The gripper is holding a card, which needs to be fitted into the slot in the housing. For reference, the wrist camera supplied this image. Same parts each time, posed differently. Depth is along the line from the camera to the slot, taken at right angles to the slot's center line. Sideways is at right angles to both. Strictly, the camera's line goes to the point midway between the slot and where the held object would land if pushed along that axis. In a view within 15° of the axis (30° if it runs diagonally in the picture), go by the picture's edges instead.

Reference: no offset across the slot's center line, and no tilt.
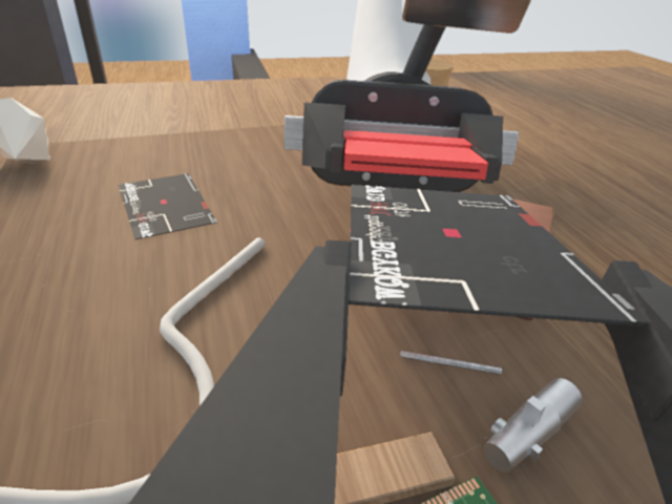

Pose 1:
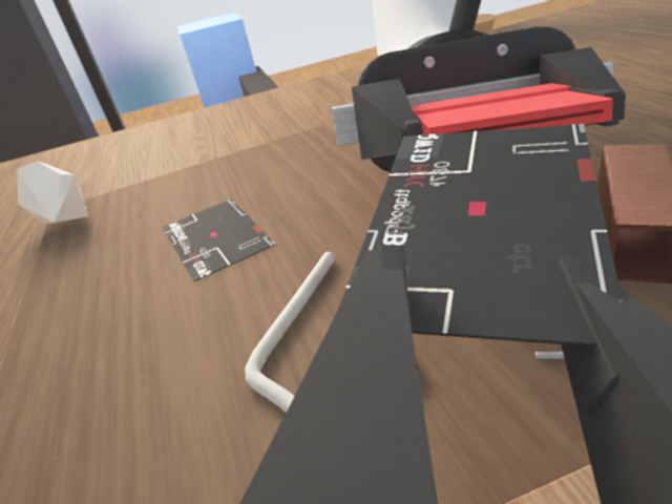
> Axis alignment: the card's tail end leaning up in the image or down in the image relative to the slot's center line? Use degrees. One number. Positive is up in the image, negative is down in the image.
-22.4
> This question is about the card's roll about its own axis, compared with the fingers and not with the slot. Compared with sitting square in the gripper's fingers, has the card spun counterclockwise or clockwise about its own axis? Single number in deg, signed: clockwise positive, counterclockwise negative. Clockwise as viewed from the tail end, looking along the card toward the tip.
-15.3
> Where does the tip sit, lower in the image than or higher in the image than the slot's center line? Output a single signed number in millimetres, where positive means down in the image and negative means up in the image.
+6.2
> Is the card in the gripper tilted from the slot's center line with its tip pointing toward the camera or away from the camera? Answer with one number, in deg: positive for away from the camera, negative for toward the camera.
+6.1
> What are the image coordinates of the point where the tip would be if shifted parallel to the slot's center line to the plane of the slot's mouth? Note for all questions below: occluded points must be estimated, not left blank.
x=480, y=126

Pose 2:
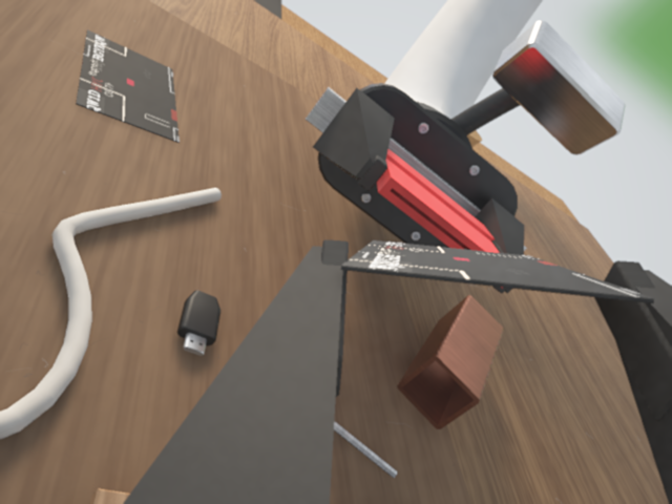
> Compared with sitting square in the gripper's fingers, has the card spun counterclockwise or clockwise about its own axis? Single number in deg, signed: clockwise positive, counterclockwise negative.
+1.1
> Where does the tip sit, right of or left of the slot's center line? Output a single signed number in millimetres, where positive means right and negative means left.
-2.1
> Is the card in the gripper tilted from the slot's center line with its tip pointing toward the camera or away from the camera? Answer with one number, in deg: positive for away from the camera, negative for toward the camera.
+18.2
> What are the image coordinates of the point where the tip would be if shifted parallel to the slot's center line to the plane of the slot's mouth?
x=446, y=242

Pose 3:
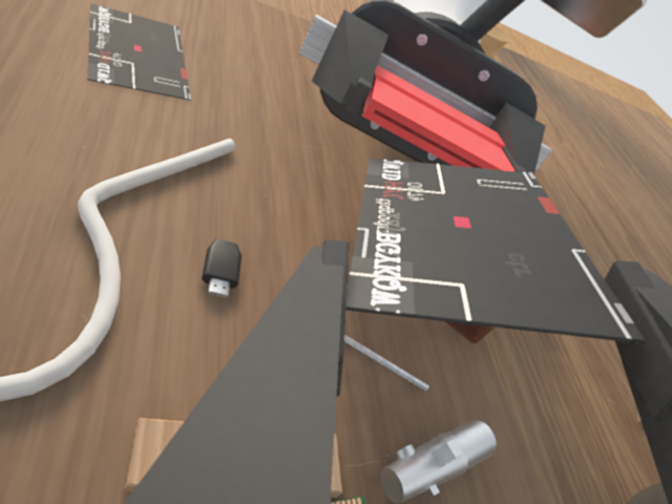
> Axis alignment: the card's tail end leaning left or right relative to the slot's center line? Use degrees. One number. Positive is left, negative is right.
+0.4
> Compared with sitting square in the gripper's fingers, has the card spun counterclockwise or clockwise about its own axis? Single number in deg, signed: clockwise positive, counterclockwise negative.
-0.2
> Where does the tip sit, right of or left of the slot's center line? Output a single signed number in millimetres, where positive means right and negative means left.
+0.7
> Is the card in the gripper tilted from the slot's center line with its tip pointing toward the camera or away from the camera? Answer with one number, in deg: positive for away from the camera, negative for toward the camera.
+0.5
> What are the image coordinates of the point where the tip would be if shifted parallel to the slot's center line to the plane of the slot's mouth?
x=446, y=156

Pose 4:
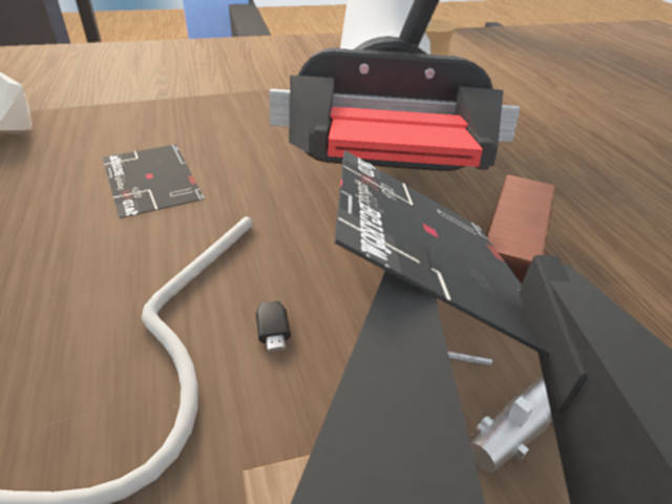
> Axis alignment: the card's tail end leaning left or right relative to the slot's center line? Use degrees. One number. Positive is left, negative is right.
-2.2
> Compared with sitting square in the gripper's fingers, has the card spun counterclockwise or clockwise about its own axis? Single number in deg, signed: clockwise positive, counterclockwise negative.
+25.5
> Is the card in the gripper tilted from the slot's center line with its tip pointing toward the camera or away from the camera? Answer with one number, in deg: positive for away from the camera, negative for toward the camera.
+4.8
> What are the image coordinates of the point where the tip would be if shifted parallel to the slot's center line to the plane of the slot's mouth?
x=405, y=164

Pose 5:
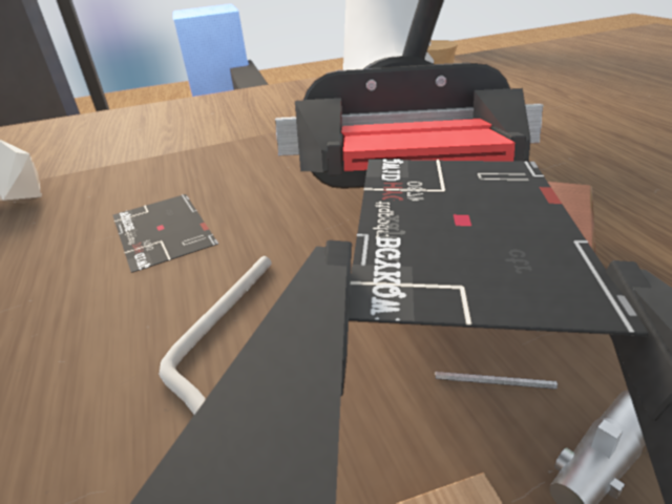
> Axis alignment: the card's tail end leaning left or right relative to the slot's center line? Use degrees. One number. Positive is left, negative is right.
+4.5
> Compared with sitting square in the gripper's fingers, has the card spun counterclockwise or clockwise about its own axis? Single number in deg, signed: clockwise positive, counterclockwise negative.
-4.8
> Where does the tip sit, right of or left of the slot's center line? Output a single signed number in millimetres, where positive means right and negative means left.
+5.4
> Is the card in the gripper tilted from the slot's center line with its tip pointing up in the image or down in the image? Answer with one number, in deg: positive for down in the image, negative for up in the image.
-9.1
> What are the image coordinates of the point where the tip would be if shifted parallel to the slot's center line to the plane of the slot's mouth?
x=443, y=155

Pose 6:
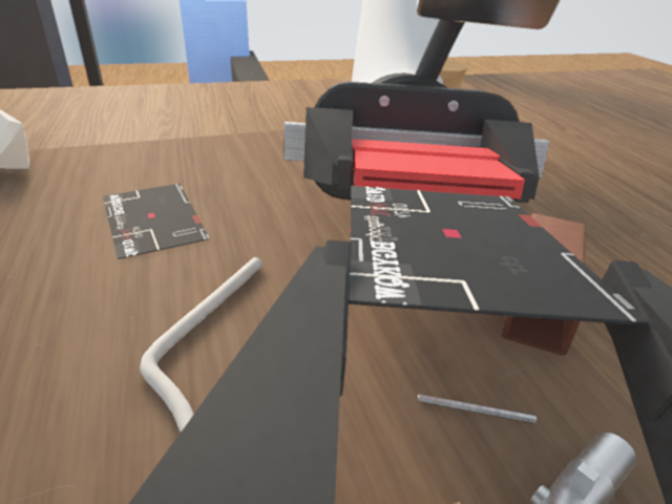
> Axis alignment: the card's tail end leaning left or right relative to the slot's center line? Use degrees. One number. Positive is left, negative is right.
0.0
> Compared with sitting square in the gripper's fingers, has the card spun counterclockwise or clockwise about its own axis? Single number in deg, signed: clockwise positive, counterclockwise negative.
0.0
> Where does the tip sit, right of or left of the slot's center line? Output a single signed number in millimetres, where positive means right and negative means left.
-4.3
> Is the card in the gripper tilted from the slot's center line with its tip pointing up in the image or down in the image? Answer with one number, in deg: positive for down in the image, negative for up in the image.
0.0
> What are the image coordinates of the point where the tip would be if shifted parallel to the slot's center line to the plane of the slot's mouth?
x=426, y=186

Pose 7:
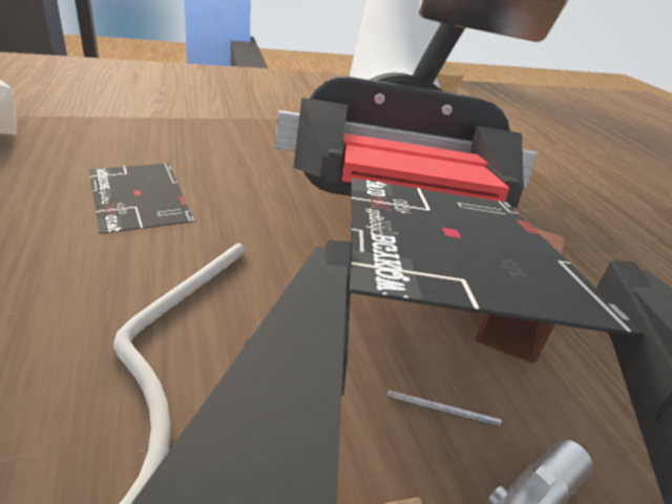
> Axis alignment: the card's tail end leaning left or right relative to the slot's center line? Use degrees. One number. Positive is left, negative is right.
-0.1
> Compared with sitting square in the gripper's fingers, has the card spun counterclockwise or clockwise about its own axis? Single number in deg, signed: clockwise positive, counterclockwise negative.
+5.0
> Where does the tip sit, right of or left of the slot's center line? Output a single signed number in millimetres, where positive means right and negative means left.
0.0
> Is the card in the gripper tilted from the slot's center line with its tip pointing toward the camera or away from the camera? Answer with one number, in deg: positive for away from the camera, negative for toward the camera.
+0.1
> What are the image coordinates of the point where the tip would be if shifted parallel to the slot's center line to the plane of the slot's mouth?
x=425, y=184
